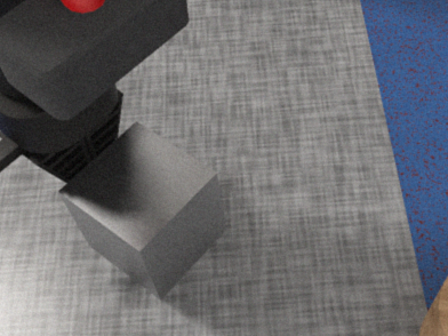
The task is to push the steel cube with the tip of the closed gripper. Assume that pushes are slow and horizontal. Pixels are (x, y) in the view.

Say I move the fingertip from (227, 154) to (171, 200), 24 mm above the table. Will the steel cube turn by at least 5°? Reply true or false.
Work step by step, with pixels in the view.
In the view, it goes mostly left.
The center of mass is at (148, 212). Projected to the push's height, it's at (150, 217).
The push's line passes through the center of mass.
Pushing left, through the center of mass, slides it with almost no turn.
Answer: false
